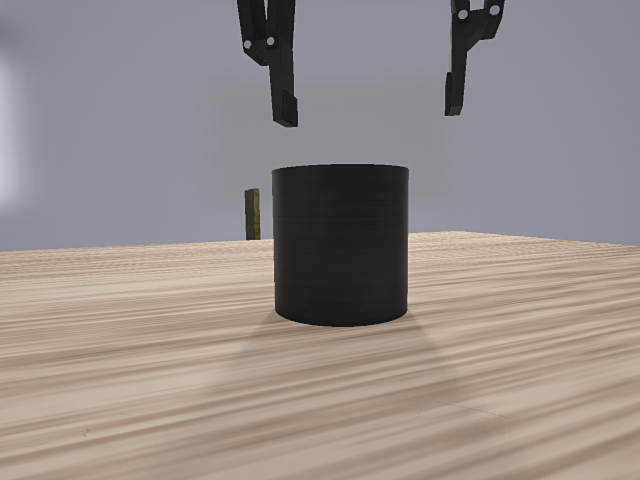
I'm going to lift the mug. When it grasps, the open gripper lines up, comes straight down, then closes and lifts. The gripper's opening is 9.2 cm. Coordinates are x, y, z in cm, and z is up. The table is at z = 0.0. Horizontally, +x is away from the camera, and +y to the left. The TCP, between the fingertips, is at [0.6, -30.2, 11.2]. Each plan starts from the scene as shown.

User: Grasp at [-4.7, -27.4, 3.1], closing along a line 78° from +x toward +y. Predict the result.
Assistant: It slips out as the fingers close.

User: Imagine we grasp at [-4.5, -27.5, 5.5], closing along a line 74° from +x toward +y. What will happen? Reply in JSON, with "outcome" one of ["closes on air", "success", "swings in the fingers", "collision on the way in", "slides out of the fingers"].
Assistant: {"outcome": "slides out of the fingers"}

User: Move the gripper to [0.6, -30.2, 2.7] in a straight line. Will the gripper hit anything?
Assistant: Yes
